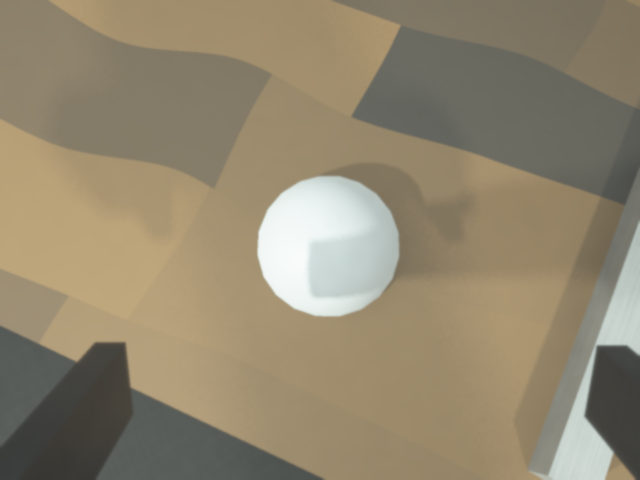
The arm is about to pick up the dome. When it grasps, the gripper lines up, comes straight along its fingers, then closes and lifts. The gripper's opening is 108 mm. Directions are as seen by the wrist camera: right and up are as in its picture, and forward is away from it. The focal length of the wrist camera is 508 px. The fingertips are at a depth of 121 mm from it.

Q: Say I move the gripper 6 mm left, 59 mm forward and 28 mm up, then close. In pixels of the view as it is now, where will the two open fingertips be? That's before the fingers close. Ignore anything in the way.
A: (177, 252) and (481, 254)

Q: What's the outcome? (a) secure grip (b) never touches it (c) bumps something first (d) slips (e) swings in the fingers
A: d
